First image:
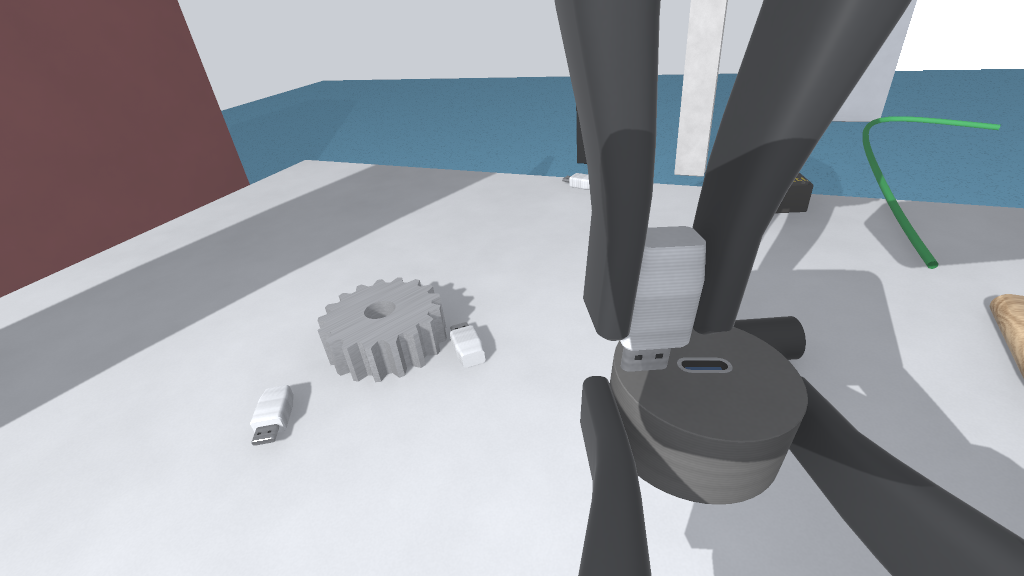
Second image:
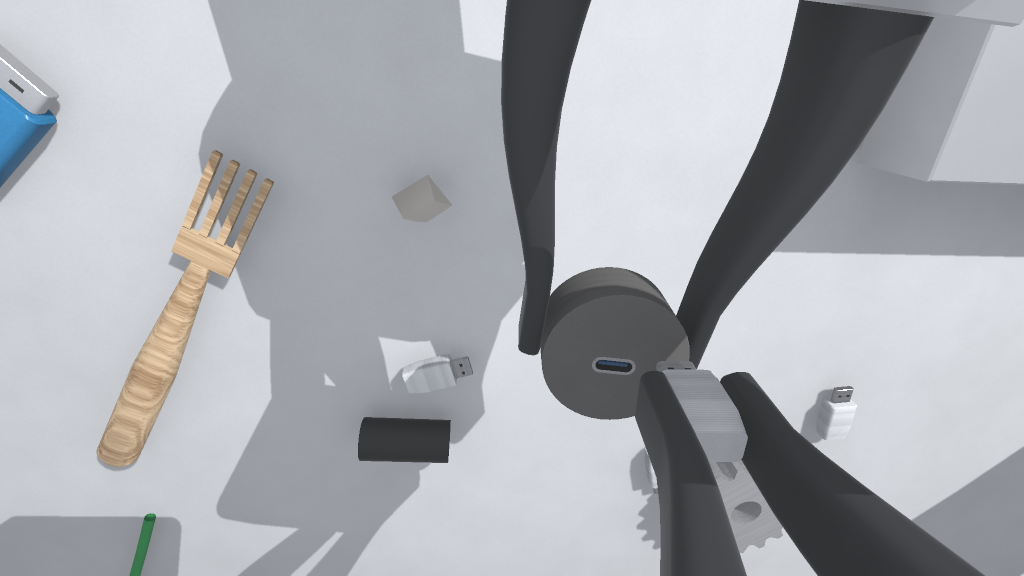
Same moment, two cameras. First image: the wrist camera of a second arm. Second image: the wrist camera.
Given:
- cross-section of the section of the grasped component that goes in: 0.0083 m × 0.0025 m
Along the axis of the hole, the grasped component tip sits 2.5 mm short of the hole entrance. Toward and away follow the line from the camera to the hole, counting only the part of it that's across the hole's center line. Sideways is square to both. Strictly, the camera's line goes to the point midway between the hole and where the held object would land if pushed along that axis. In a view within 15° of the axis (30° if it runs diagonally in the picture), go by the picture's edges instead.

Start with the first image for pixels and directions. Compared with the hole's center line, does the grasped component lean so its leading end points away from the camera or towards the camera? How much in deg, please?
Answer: 0.0°
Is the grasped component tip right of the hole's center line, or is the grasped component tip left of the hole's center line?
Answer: Left
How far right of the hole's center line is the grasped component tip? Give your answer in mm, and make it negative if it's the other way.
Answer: -10.0
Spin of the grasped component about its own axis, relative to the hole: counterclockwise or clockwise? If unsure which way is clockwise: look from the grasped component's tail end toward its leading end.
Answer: Counterclockwise
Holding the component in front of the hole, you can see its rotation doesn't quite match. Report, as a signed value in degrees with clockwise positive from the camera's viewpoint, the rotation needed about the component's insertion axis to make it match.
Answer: +6.5 degrees
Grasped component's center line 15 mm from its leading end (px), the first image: x=657, y=295
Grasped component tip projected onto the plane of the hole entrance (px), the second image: x=671, y=359
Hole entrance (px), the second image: x=613, y=365
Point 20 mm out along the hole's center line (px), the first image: x=730, y=272
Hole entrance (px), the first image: x=704, y=365
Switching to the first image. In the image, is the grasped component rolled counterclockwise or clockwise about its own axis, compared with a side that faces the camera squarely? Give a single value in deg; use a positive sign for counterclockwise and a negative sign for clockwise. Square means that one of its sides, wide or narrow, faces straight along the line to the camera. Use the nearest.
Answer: 25.7
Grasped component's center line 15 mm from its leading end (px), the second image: x=697, y=408
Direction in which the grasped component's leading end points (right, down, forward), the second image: [0.01, -0.42, 0.91]
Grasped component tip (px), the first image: x=643, y=366
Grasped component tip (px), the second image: x=674, y=365
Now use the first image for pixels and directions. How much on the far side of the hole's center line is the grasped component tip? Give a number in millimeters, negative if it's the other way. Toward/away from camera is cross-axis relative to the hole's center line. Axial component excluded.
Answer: -8.1
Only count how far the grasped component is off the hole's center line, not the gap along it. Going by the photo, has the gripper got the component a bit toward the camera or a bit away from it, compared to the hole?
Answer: A bit toward the camera, 8.1 mm.
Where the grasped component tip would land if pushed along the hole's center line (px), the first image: x=641, y=377
